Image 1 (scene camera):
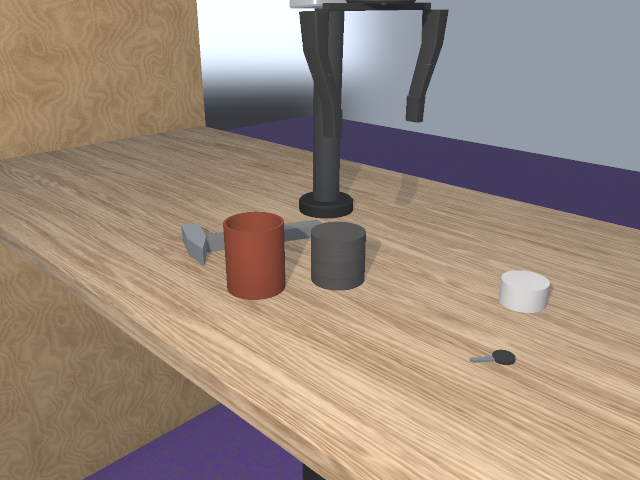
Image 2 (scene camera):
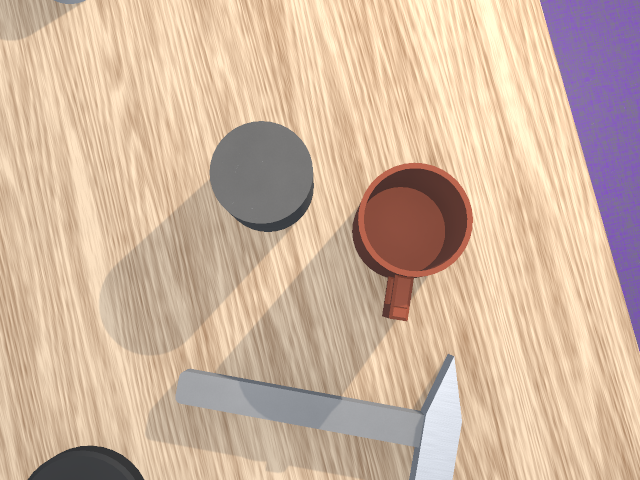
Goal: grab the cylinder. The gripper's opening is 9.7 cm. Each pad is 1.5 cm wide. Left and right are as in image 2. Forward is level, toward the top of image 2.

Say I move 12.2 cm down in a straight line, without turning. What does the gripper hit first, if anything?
Nothing
